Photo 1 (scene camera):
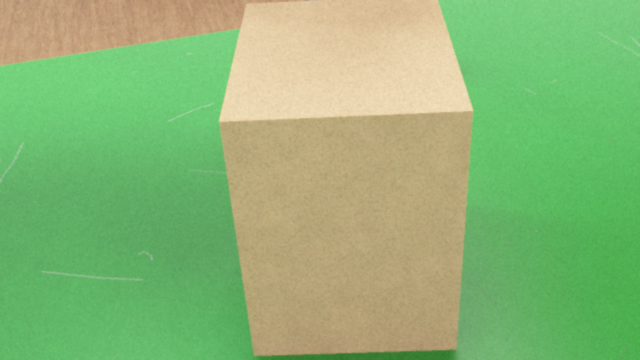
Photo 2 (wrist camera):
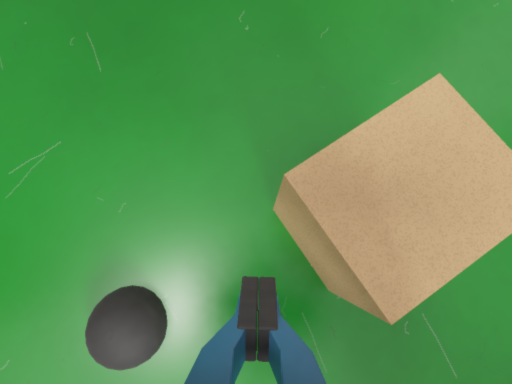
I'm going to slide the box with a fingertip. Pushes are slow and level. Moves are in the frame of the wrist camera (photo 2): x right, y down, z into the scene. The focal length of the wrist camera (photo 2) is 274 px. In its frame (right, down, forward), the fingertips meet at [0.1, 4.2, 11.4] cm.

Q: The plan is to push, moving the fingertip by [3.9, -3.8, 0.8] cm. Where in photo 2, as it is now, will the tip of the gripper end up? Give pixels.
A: [345, 201]

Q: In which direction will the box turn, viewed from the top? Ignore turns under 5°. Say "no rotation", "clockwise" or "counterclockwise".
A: clockwise

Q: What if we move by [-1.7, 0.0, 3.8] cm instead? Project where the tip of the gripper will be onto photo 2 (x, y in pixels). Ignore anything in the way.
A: [227, 266]

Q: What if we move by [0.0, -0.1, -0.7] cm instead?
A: [258, 295]
